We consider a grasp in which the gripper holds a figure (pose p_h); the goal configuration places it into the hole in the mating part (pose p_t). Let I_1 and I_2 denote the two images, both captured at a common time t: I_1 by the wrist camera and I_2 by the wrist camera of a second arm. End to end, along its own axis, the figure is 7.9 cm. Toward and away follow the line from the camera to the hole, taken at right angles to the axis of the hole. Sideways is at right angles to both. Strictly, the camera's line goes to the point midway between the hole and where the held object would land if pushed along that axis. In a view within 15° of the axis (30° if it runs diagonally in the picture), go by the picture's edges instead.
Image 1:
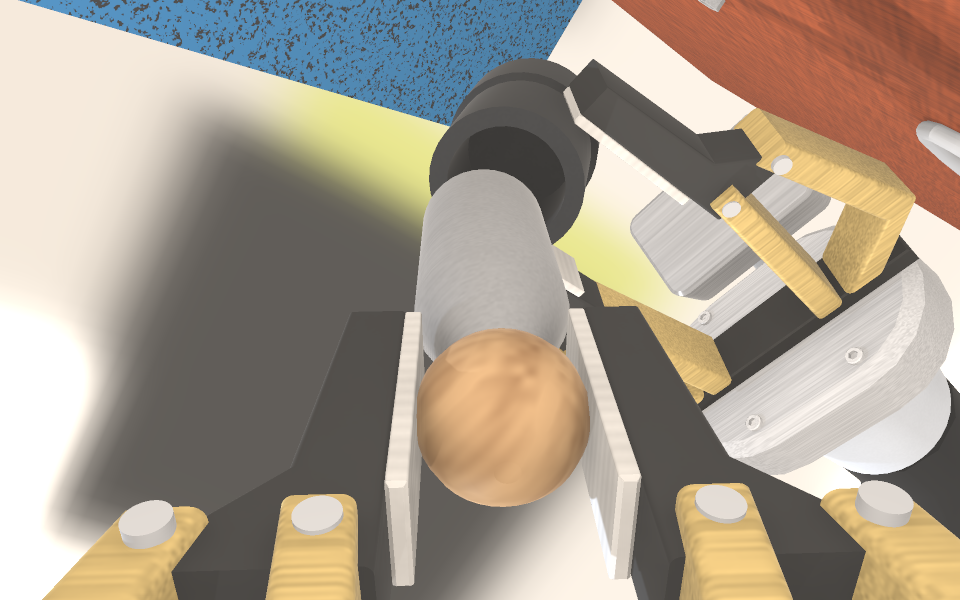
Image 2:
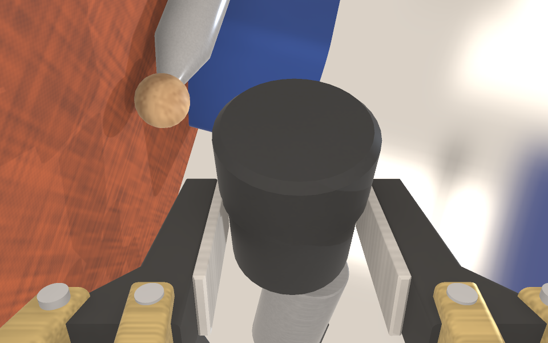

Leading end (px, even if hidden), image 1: (483, 226)
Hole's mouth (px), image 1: (505, 185)
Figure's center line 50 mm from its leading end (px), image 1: (494, 345)
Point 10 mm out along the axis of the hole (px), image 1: (498, 201)
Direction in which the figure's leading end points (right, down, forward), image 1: [-0.03, -0.44, 0.90]
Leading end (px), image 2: (310, 263)
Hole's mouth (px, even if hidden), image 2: (290, 241)
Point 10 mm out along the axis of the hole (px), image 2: (289, 259)
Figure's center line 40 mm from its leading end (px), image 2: (286, 331)
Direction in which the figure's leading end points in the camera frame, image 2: [0.17, -0.76, -0.62]
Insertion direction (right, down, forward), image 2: [0.00, -0.68, -0.74]
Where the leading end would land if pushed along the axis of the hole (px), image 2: (312, 244)
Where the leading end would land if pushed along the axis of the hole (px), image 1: (491, 208)

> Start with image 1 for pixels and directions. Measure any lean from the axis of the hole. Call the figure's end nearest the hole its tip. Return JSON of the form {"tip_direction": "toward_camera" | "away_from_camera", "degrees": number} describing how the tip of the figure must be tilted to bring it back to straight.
{"tip_direction": "toward_camera", "degrees": 7.0}

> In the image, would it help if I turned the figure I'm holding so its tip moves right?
Yes

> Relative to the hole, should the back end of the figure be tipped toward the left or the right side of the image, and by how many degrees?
Toward the left side, 10.5 degrees

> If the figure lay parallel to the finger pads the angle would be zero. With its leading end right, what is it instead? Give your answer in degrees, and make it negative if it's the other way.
0.0

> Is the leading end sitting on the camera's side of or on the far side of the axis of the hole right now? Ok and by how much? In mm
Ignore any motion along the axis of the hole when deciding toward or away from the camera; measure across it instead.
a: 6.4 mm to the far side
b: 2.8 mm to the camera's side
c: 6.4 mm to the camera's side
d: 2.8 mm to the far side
a

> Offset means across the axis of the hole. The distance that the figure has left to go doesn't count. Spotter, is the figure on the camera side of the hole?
No

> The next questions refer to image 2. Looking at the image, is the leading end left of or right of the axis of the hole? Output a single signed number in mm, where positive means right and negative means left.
6.4

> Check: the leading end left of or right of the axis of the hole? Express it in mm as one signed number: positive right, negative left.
6.4
